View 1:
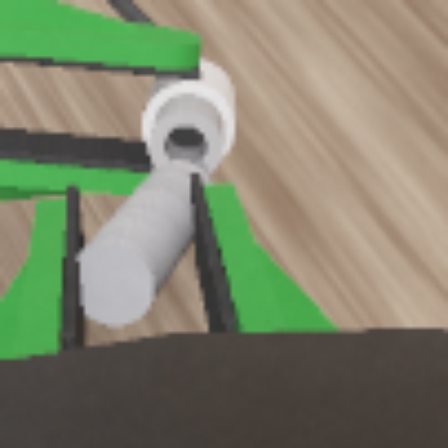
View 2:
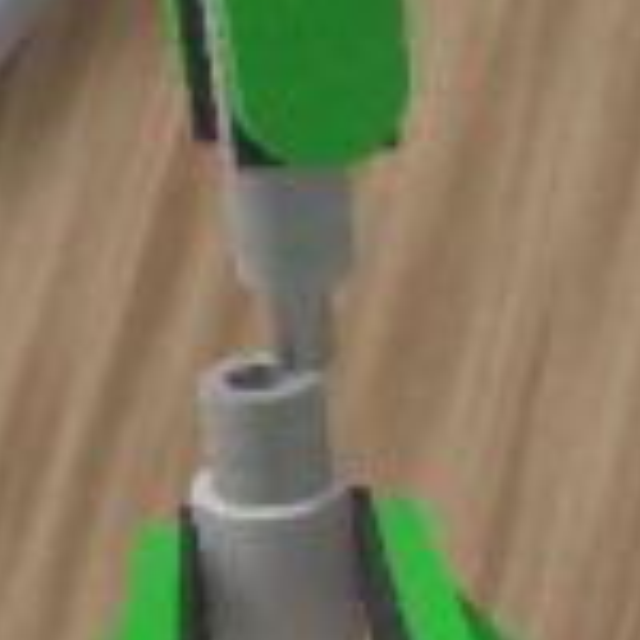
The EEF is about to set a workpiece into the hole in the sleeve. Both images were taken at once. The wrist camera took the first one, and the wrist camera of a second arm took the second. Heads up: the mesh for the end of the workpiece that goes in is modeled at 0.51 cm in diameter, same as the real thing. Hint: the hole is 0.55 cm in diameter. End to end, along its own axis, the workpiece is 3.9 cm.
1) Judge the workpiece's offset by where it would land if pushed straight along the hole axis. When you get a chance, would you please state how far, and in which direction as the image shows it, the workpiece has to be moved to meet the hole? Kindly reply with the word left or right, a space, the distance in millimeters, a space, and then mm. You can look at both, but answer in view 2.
left 3.8 mm
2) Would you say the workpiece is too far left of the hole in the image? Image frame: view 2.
No
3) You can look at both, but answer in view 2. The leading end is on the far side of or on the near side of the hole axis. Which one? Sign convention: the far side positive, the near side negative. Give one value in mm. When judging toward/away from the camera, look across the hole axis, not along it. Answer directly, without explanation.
1.6
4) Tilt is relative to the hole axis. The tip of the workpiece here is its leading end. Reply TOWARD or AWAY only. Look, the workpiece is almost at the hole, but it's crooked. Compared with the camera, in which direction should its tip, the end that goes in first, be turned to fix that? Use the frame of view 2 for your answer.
TOWARD
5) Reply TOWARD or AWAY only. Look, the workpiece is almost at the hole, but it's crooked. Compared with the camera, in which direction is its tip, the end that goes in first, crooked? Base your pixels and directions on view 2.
AWAY
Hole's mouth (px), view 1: (185, 147)
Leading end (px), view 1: (193, 177)
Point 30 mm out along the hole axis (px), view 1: (174, 227)
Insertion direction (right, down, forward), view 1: [0.14, -0.28, 0.95]
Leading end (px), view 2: (306, 355)
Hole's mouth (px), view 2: (259, 375)
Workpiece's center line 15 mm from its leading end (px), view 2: (288, 185)
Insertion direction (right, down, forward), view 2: [0.13, 0.90, 0.42]
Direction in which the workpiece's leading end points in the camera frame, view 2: [0.13, 0.81, 0.58]
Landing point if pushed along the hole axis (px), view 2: (307, 362)
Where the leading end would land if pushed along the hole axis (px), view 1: (193, 176)
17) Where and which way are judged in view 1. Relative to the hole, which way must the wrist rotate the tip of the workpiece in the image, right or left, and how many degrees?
Left, 10 degrees
